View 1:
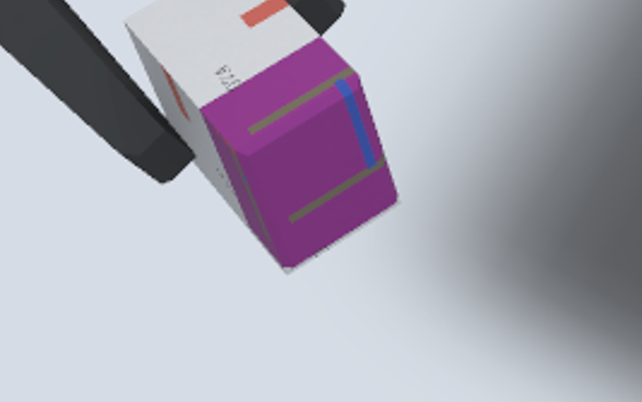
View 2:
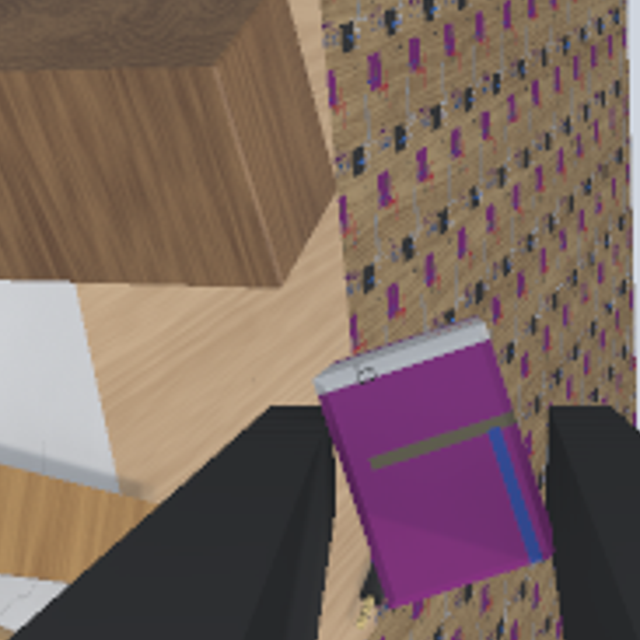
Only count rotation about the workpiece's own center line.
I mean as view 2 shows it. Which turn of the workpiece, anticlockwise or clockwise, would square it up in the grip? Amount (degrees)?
Clockwise, 18.2°
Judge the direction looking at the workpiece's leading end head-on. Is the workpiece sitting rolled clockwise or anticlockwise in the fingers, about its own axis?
Clockwise
